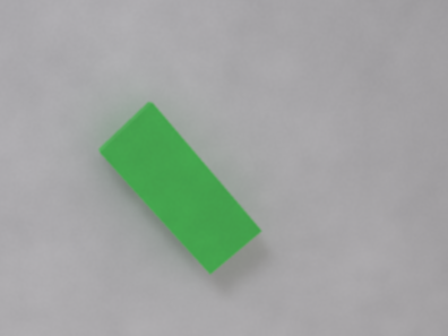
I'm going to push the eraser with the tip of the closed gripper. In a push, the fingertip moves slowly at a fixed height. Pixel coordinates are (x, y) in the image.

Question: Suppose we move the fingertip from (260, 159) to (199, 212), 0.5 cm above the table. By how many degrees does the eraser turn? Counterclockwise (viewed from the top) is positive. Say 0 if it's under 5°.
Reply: -39
